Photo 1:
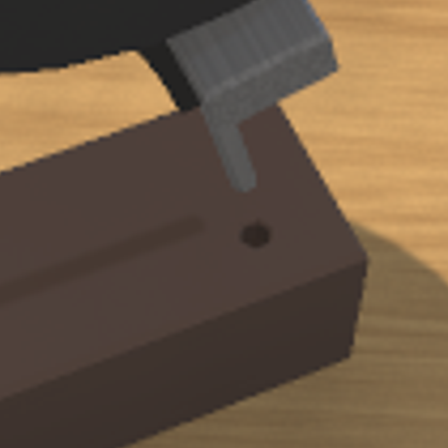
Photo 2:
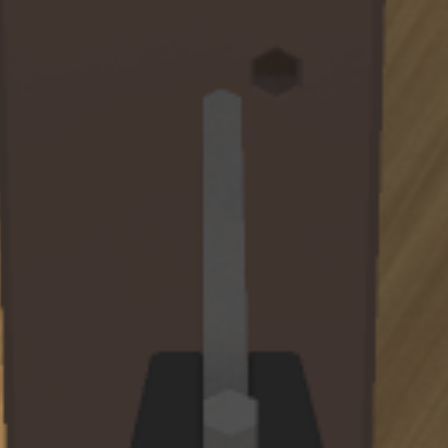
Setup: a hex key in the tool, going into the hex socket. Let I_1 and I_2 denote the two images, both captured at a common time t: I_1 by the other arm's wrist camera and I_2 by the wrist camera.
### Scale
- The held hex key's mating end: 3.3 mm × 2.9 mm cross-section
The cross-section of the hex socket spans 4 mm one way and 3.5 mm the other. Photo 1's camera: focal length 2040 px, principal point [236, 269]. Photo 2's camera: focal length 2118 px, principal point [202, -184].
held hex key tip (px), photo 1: [244, 182]
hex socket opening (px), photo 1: [255, 234]
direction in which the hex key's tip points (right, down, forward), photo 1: [0.18, 0.42, 0.89]
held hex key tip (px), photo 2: [221, 104]
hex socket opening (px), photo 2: [276, 75]
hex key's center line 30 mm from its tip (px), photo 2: [225, 400]
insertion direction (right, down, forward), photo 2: [0.01, -0.29, 0.96]
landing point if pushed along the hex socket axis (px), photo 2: [221, 73]
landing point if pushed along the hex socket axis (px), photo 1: [242, 207]
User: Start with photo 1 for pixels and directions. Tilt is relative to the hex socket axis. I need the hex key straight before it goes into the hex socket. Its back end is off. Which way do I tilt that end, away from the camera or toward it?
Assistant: Away from the camera.
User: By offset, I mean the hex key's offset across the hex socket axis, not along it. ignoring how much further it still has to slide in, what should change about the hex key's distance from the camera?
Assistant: make it closer
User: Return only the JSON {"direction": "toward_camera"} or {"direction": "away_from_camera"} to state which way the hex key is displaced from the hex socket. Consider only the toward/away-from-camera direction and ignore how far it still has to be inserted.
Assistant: {"direction": "away_from_camera"}
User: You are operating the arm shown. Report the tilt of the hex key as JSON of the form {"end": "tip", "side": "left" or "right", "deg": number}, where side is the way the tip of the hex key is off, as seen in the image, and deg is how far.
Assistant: {"end": "tip", "side": "right", "deg": 12}
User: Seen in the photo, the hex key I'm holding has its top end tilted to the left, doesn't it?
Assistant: Yes
